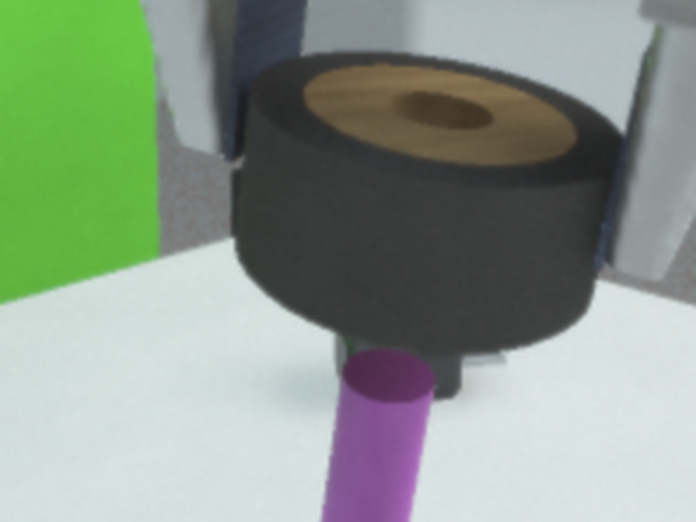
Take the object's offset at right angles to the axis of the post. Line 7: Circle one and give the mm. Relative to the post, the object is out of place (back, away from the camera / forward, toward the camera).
Back, away from the camera, 7.9 mm
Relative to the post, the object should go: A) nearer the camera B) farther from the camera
A
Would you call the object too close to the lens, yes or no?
No
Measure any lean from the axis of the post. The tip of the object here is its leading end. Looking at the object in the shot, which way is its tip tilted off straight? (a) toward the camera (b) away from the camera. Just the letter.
a
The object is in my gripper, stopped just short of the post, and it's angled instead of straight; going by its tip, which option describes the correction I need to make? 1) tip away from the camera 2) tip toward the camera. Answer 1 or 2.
1
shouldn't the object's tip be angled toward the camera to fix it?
no
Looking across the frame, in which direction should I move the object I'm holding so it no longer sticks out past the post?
To the left.
